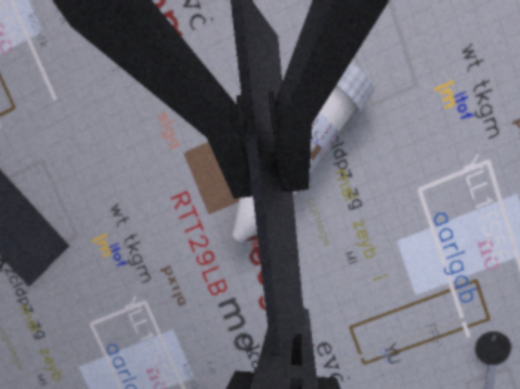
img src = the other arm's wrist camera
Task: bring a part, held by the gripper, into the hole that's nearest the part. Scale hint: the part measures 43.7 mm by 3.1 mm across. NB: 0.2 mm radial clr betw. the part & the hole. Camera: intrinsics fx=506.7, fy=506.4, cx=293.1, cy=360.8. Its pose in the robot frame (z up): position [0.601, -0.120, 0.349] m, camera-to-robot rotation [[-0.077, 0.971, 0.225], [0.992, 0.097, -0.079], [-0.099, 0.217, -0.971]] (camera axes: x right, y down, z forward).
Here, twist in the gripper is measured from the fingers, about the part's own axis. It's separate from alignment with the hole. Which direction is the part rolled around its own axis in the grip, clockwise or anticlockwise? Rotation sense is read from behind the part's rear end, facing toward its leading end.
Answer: clockwise
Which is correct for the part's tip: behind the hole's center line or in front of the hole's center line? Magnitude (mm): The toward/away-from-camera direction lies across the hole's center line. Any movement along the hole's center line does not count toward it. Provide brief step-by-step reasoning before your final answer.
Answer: Leading end at (289, 338), hole at (296, 347)
Gap along the axis ≈ 3.6 mm
Pushed straight in, it lands at (289, 347)
Its miss has a component of 1.2 px toward the viewer
Scale that way ≈ 0.72 px/mm
Offset = 1.2 / 0.72 = 1.7 mm
Final answer: 1.7 mm in front
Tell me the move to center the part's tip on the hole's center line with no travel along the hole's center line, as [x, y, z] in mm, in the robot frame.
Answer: [-0.1, 2.5, -1.9]
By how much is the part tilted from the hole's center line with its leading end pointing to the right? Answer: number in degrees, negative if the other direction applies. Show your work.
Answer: Leading end at (289, 338)
50 mm back along its center line: (274, 188)
If it were straight, that would be at (300, 188)
The difference has a component of 25.9 px to the left
At about 3.09 px/mm, that's 25.9 / 3.09 = 8.4 mm
Its rear end leans asin(8.4 / 50) = 10° that way, so its leading end points to the right
Final answer: 10
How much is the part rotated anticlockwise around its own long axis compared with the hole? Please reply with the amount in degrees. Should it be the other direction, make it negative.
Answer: -11
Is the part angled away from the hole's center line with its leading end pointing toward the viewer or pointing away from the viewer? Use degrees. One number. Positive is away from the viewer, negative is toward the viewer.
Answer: 0
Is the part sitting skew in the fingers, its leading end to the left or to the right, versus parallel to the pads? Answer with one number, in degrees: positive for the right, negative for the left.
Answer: -1
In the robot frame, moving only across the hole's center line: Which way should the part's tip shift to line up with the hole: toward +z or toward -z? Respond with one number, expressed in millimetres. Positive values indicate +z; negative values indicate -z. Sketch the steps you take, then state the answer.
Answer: Move to the right ≈ 2.6 mm, along [-0.01, 1.00, -0.09]
Move away from the viewer ≈ 1.6 mm, along [-0.06, -0.09, -0.99]
z: 2.6 × -0.09 + 1.6 × -0.99 = -1.8 mm
Final answer: -1.8
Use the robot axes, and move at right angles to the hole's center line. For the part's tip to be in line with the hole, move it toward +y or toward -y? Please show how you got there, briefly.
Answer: Move to the right ≈ 2.6 mm, along [-0.01, 1.00, -0.09]
Move away from the viewer ≈ 1.6 mm, along [-0.06, -0.09, -0.99]
y: 2.6 × 1.0 + 1.6 × -0.09 = 2.5 mm
Final answer: +y
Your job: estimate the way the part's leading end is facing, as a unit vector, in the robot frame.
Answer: [0.98, 0.17, -0.07]
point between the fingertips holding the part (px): (269, 181)
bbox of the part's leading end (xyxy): [270, 324, 305, 355]
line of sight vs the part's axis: 76°
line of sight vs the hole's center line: 75°
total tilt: 10°
